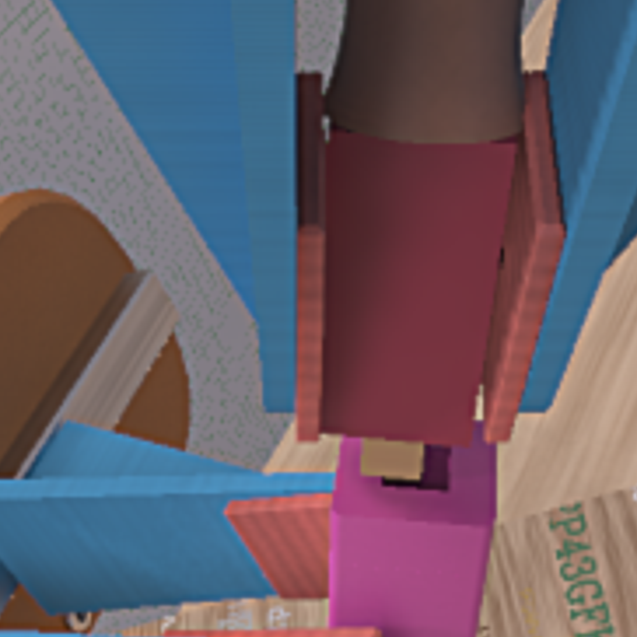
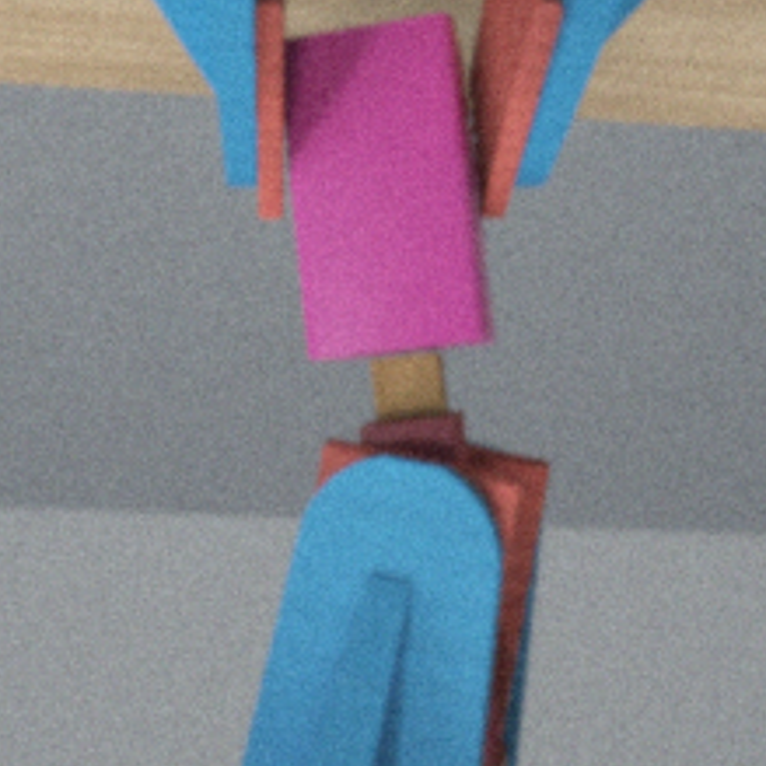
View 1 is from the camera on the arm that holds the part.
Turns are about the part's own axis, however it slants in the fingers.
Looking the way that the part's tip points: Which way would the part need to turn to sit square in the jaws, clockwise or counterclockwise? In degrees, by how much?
7 degrees counterclockwise
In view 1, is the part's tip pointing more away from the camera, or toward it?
Away
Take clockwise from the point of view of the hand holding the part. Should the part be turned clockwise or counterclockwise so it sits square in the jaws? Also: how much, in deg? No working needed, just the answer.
7 degrees counterclockwise
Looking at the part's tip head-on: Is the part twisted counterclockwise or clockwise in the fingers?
Counterclockwise
